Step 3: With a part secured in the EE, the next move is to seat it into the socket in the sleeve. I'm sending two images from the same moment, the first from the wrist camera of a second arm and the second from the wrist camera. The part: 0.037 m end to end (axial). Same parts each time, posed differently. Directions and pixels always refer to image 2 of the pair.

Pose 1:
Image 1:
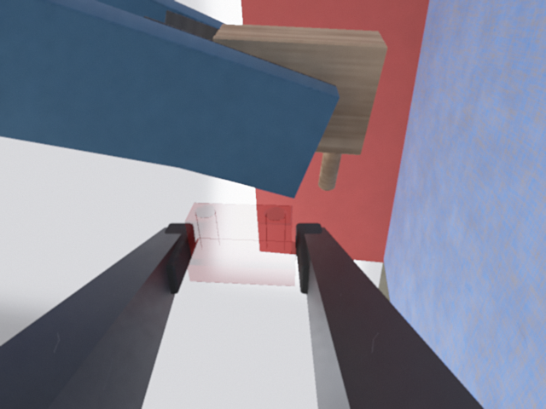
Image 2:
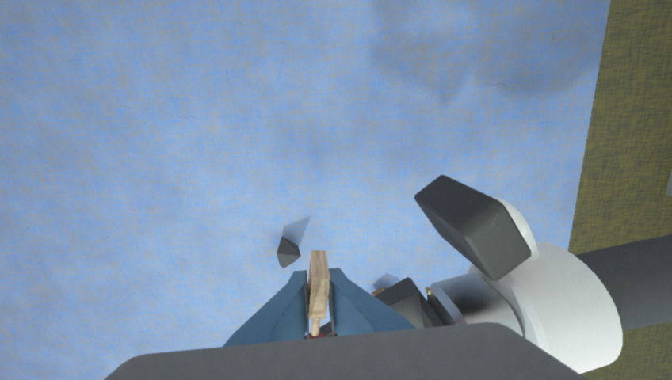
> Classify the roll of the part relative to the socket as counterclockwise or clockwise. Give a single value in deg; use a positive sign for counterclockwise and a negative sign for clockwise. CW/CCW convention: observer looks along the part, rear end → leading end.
0

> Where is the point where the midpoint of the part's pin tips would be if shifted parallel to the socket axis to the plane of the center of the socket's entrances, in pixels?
(315, 335)

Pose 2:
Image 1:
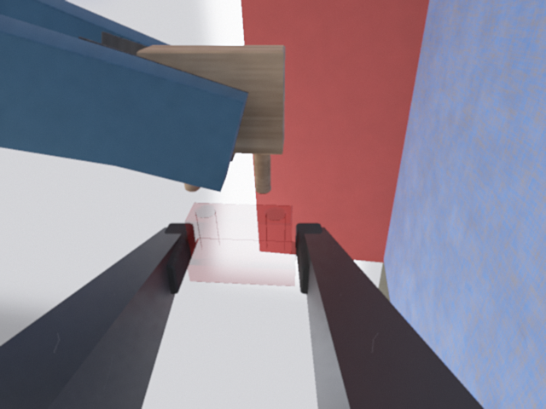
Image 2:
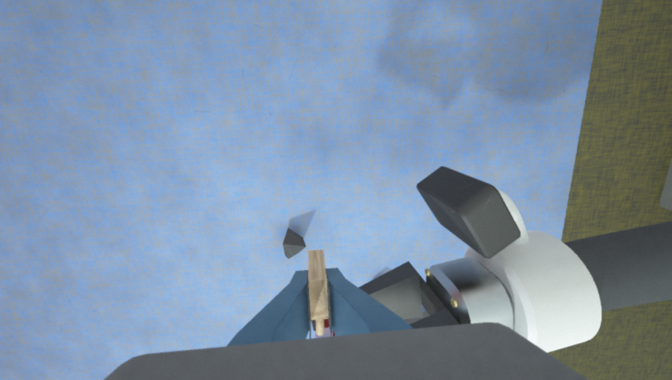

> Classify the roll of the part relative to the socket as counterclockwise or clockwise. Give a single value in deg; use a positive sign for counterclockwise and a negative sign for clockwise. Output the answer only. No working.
0

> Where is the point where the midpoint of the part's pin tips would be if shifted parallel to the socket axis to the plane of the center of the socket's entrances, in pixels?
(320, 328)

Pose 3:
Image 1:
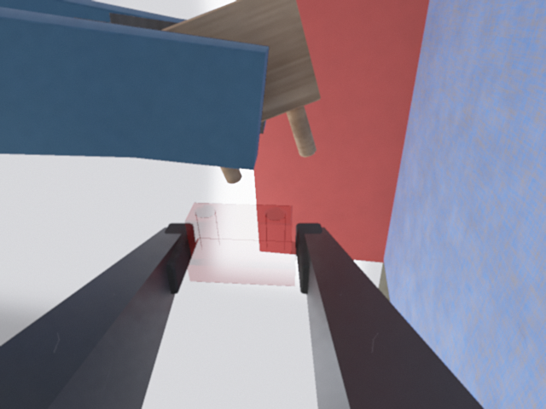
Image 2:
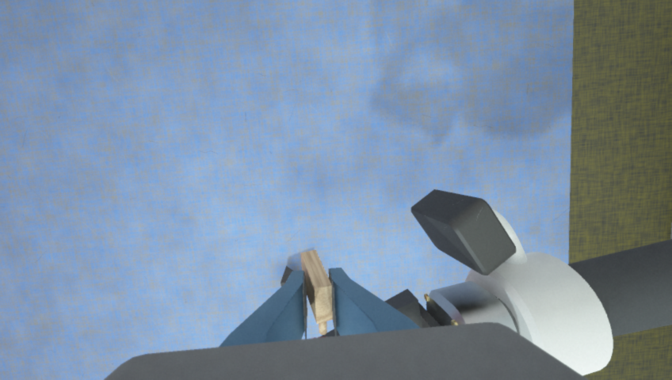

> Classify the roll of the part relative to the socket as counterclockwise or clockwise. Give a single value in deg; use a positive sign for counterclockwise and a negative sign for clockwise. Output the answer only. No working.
+13

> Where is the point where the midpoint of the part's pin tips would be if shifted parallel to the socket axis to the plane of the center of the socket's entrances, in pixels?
(319, 342)
